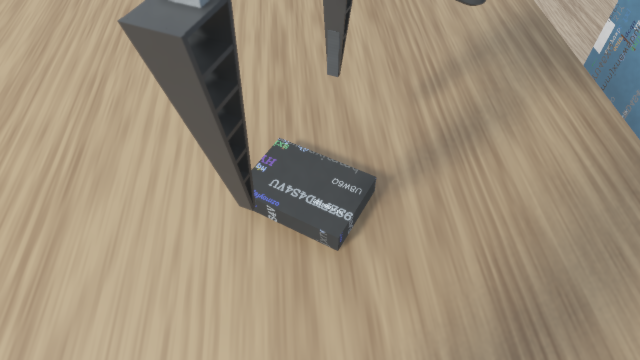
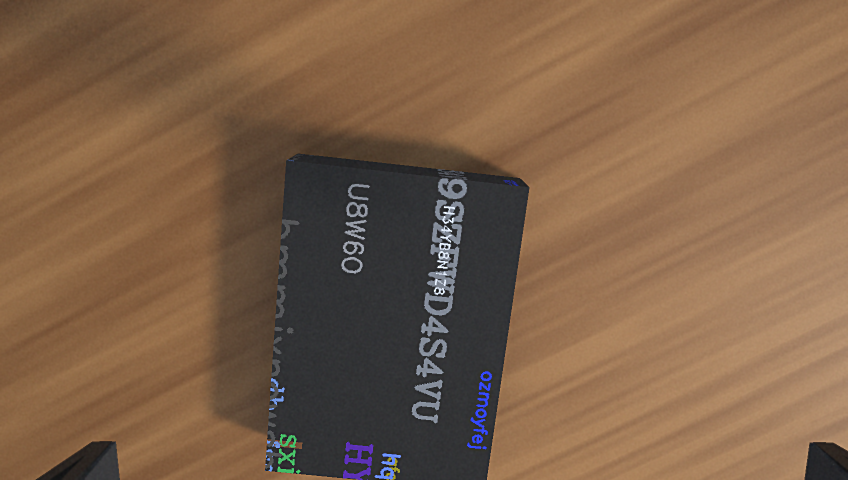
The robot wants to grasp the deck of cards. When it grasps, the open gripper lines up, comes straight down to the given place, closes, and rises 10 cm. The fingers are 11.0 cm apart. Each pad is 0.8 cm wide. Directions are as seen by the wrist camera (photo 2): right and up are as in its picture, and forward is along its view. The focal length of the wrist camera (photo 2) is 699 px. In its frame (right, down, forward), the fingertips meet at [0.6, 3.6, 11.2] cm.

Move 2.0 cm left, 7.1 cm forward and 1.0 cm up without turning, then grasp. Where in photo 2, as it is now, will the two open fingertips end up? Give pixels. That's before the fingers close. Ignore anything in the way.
[162, 337] and [583, 338]

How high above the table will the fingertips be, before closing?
0.9 cm

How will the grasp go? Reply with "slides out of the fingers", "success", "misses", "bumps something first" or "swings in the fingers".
success
